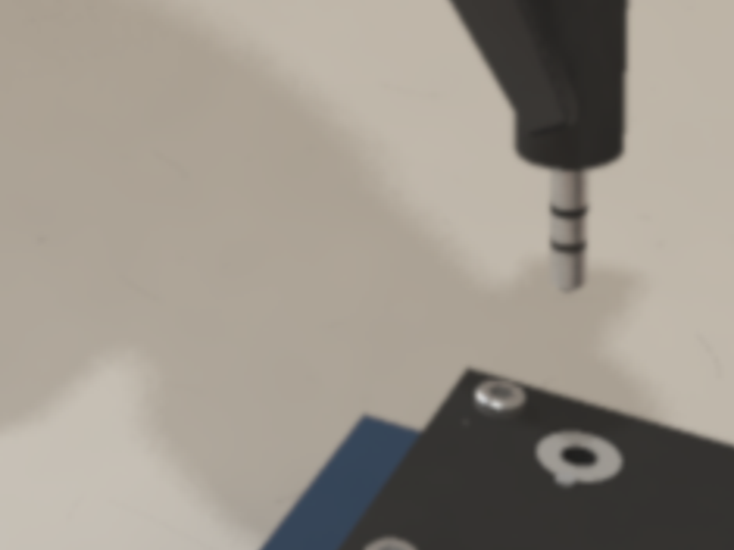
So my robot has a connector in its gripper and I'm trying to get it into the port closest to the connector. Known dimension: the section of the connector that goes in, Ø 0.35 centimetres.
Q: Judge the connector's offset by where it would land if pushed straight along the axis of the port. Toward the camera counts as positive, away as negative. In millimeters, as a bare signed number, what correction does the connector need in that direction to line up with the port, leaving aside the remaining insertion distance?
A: -5.0

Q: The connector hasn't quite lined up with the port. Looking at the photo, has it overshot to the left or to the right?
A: It has overshot to the left.

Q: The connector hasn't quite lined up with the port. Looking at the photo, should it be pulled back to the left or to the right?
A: It should be pulled back to the right.

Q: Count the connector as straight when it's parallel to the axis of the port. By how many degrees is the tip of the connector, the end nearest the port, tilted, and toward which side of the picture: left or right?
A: 8° to the right

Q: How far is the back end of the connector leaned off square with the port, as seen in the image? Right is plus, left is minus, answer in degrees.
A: -8°

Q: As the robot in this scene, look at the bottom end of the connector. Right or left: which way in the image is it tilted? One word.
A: right
